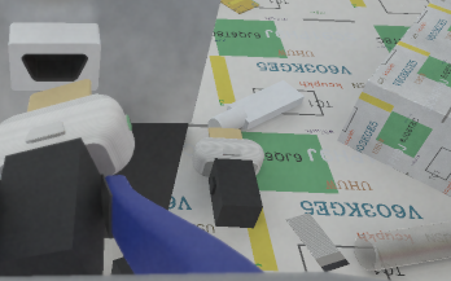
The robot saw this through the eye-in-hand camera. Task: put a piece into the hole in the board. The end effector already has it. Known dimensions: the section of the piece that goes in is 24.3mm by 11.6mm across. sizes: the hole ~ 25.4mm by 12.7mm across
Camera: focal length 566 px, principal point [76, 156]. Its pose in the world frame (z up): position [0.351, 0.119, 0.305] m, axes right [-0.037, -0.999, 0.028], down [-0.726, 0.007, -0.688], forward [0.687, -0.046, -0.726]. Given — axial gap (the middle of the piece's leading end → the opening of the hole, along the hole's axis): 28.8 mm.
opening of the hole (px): [54, 68]
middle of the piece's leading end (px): [65, 97]
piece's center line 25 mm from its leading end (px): [59, 144]
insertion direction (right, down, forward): [-0.04, -0.73, 0.69]
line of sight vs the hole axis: 37.7 degrees
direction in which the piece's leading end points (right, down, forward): [0.06, -0.71, 0.70]
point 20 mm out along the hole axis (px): [55, 99]
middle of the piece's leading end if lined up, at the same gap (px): [55, 114]
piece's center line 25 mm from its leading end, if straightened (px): [66, 145]
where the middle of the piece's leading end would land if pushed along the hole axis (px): [63, 51]
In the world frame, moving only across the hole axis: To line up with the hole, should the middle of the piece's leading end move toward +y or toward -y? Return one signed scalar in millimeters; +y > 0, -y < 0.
3.6
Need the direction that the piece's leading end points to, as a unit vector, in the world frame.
[1.00, -0.10, -0.02]
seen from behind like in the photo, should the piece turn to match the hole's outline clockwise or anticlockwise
clockwise
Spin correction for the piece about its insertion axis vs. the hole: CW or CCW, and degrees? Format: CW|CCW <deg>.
CW 23.1
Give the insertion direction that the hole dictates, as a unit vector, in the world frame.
[1.00, 0.00, 0.00]
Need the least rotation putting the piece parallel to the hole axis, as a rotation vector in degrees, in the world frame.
[0, -1, 6]
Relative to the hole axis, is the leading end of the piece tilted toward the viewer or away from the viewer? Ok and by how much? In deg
1.3 degrees away
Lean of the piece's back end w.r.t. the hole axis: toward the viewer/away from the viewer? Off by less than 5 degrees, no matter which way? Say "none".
none
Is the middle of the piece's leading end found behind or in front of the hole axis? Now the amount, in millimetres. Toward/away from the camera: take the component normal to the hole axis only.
8.5 mm in front
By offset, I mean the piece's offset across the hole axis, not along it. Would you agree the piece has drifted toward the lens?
Yes
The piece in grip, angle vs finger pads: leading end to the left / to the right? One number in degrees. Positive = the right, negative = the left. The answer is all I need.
5.6
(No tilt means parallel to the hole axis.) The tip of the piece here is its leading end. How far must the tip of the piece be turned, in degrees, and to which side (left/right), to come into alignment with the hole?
5.6 degrees, left
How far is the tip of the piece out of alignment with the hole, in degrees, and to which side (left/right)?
5.6 degrees, right
